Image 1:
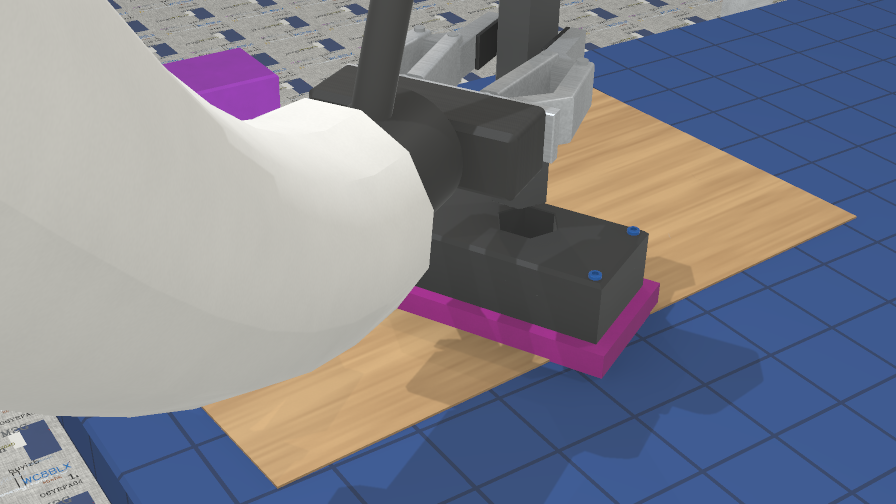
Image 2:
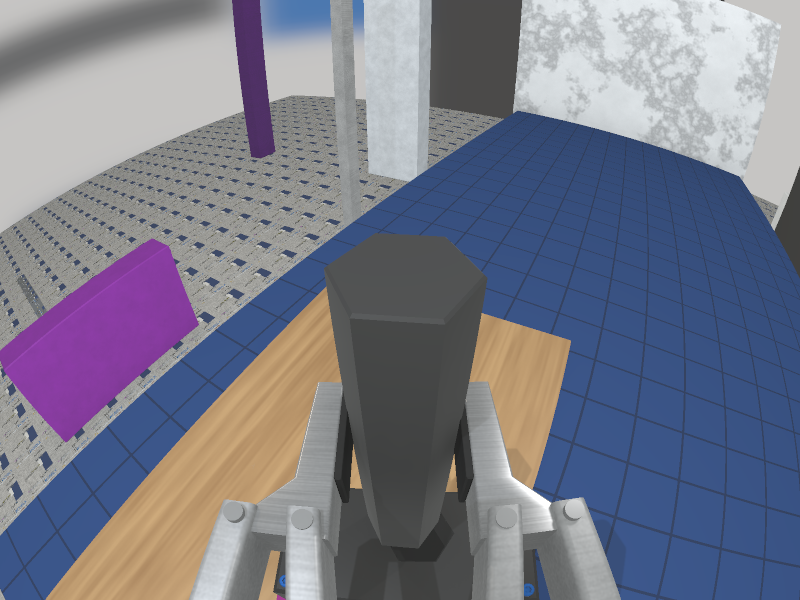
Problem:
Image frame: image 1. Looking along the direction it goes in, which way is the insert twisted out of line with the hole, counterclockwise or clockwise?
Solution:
It's twisted 3° clockwise out of line.

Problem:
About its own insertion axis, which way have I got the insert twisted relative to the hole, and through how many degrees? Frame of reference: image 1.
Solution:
Clockwise, through 3 degrees.

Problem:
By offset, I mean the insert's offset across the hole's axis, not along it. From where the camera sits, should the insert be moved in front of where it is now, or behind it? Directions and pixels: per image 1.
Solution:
in front

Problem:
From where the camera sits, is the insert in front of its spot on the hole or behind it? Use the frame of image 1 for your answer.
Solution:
behind

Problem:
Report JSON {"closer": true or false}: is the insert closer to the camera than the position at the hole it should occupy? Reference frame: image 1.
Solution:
{"closer": false}

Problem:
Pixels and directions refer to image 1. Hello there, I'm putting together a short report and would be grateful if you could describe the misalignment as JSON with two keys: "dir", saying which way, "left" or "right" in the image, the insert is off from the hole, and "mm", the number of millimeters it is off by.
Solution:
{"dir": "left", "mm": 4.9}

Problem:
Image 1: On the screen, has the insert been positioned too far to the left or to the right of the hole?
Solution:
It has been positioned too far to the left.
